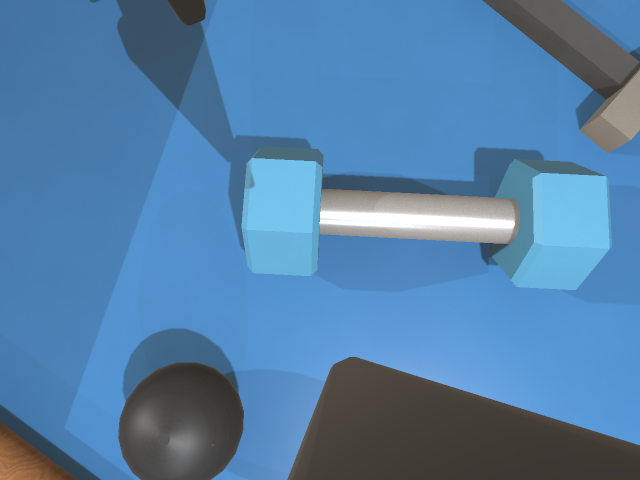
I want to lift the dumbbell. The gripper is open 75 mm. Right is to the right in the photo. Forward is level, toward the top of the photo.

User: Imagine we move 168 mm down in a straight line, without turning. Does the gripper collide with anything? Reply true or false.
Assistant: true
